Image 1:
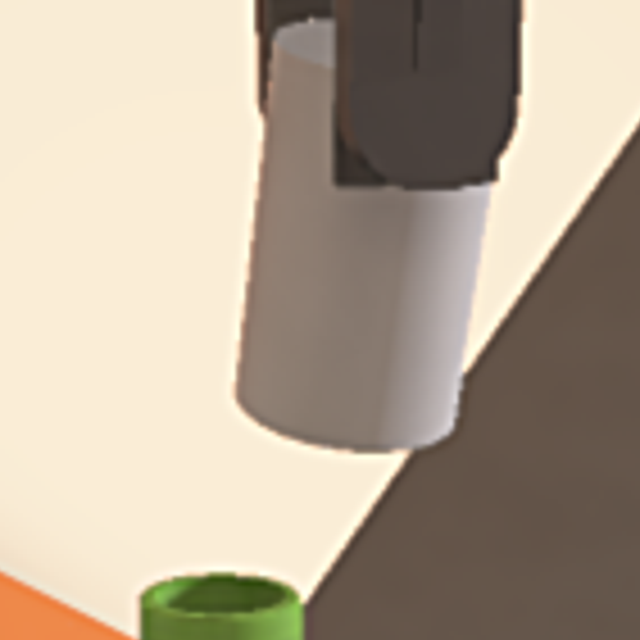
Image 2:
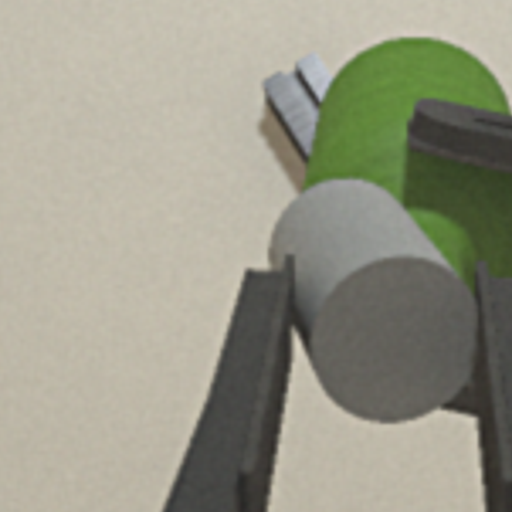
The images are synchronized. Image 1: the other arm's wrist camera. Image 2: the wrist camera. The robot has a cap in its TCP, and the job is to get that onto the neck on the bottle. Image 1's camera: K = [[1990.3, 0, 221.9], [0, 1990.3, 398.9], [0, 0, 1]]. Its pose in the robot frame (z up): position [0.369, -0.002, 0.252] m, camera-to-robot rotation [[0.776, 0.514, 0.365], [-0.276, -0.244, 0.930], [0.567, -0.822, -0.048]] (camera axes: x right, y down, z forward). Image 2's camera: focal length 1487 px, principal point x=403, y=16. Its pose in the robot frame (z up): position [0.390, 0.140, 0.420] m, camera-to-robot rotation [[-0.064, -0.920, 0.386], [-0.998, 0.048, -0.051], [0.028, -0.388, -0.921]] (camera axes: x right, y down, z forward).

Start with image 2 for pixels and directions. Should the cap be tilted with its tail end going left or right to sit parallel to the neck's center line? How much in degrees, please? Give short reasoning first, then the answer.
Leading end at x=341, y=249
20 mm back along its center line: x=378, y=310
If it were straight, that would be at x=333, y=321
The difference has a component of 44.9 px right
At about 9.64 px/mm, that's 44.9 / 9.64 = 4.7 mm
Its tail end leans asin(4.7 / 20) = 14° that way, so its leading end points left
Answer: Left, 14°
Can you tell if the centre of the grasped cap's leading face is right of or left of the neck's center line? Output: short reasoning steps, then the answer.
Leading end at x=341, y=249, neck at x=417, y=306
Gap along the axis ≈ 11.6 mm
Pushed straight on, it lands at x=345, y=215
Its miss has a component of 76.2 px left
Scale that way ≈ 7.99 px/mm
Offset = 76.2 / 7.99 = 9.5 mm
Answer: Left
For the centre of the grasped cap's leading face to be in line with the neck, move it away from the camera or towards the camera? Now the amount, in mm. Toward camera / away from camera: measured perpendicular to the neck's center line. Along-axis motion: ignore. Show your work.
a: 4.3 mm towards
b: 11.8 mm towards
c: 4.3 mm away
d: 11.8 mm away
Image 2: leading end at x=341, y=249, neck at x=417, y=306
Image 1: leading end at x=343, y=407, neck at x=220, y=594
Let g be the gap along the axis, d the offset away from image 2's camera, and s the offset to the right in image 2
s ≈ -9.5 mm
In image 2 it looks -6.7 mm out along the axis: 0.4 g + 0.91 d + 0.06 s = -6.7
In image 1 it looks 14.5 mm out along the axis: 0.96 g - 0.06 d - 0.28 s = 14.5
Solving: g = 11.6 mm, d = -11.8 mm
Answer: d
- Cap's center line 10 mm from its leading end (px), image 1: x=360, y=287
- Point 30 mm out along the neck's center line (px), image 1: x=218, y=184
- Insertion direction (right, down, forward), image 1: [0.00, 0.98, 0.19]
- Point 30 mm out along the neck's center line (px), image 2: x=420, y=422
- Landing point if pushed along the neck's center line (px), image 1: x=342, y=551
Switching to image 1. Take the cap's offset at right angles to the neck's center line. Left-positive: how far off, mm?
-9.3 mm
